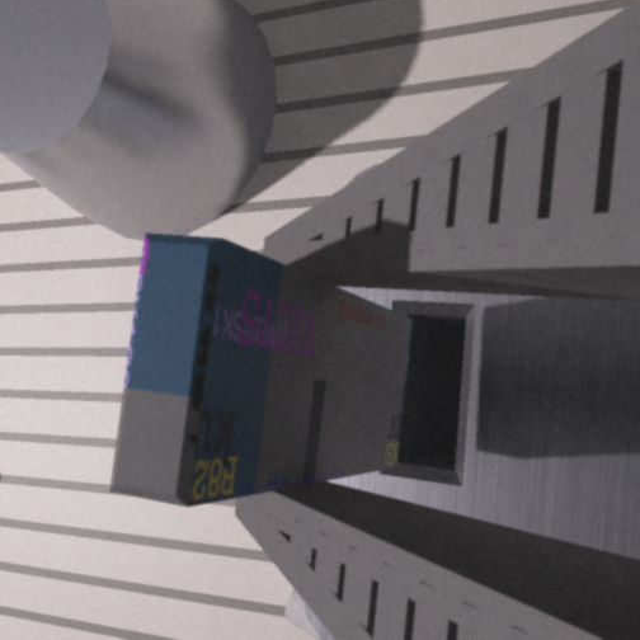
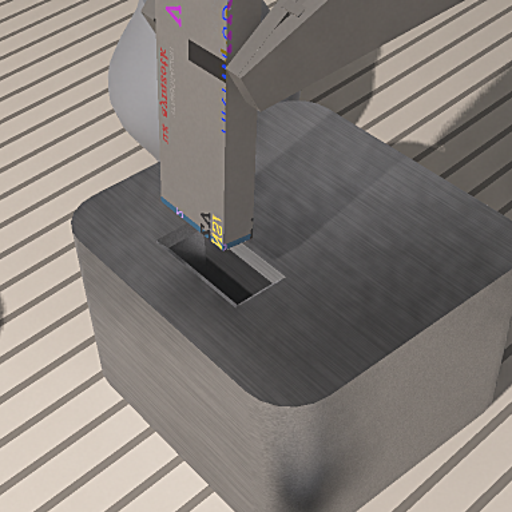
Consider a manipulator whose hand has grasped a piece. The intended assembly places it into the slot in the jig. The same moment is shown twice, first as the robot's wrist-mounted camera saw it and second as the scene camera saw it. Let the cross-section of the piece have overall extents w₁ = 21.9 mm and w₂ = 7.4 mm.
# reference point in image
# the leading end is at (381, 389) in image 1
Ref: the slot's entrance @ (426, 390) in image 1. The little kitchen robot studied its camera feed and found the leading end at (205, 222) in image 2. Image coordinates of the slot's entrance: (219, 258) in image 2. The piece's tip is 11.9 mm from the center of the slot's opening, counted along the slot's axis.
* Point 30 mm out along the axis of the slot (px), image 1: (350, 390)
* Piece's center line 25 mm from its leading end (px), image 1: (329, 384)
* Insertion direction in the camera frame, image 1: [0.49, 0.09, 0.87]
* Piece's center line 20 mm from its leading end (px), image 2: (206, 138)
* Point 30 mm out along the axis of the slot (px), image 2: (210, 145)
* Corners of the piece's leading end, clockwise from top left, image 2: (166, 205), (188, 196), (246, 240), (224, 250)
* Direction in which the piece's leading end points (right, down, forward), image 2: [-0.02, 0.76, 0.64]
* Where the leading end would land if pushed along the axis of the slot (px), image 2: (209, 264)
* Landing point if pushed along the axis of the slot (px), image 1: (409, 390)
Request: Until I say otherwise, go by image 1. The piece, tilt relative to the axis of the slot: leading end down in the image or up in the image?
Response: Down
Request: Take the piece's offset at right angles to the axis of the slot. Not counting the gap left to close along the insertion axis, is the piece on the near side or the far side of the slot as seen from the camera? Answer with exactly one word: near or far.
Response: far
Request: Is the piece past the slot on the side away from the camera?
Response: Yes
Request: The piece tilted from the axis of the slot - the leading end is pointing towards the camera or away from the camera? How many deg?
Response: 7 degrees away
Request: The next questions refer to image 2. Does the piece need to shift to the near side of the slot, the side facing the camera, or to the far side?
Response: far
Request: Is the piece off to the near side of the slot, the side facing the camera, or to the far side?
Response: near
